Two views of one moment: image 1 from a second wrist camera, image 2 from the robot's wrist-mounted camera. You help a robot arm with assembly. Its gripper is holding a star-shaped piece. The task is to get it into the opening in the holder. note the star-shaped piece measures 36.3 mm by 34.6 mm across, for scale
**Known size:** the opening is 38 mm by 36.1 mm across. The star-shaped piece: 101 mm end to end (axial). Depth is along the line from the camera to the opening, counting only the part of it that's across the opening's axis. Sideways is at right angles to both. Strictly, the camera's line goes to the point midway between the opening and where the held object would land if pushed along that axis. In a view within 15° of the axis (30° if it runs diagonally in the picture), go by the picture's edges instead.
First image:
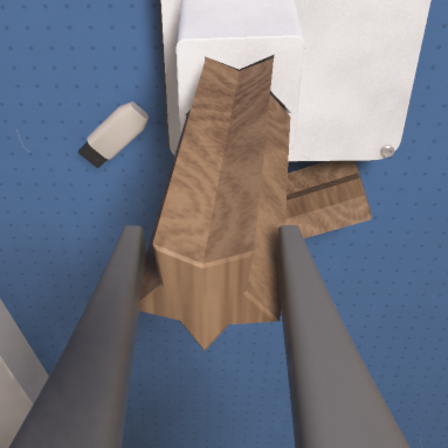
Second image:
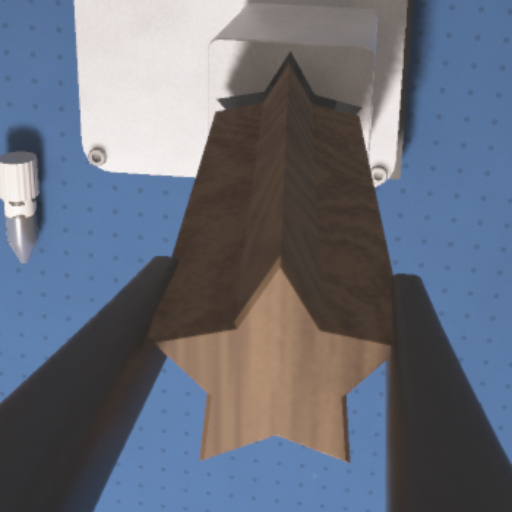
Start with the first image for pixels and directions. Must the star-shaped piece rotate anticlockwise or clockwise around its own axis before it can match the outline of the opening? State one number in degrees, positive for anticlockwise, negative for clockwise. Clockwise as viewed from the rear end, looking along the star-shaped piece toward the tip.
0

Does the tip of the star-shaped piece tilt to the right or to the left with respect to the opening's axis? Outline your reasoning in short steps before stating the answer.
Tip at (238, 98)
50 mm back along its center line: (224, 178)
If it were straight, that would be at (242, 182)
The difference has a component of 17.9 px to the left
At about 3.45 px/mm, that's 17.9 / 3.45 = 5.2 mm
Its rear end leans asin(5.2 / 50) = 6° that way, so its tip points to the right
=> Right

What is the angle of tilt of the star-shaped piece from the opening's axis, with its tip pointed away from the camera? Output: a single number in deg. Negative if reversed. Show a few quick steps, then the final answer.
If it were straight, the star-shaped piece would be seen about 28° from end-on
It's seen about 27° from end-on
Its rear end leans 28 - 27 = 1° nearer to the camera, so its tip points further from the camera
=> 1

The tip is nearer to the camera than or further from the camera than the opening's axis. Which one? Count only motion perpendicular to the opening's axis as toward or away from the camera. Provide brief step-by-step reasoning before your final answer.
The first image: tip at (238, 98), opening at (238, 98)
The second image: tip at (287, 134), opening at (288, 126)
Let g be the gap along the axis, d the offset away from the first image's camera, and s the offset to the right in the first image
s ≈ 0.1 mm
In the first image it looks 0.1 mm out along the axis: 0.48 g + 0.88 d = 0.1
In the second image it looks 2.1 mm out along the axis: 0.33 g - 0.88 d + 0.35 s = 2.1
Solving: g = 2.7 mm, d = -1.3 mm
=> Nearer
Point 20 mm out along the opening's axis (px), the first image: (239, 128)
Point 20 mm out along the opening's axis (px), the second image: (278, 152)
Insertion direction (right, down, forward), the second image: [0.08, -0.31, 0.95]
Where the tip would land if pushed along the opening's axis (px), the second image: (288, 131)
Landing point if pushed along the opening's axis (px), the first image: (238, 94)

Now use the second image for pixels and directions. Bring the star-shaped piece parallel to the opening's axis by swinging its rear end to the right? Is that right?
No

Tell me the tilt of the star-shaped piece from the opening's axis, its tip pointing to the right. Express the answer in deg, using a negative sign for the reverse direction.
-6
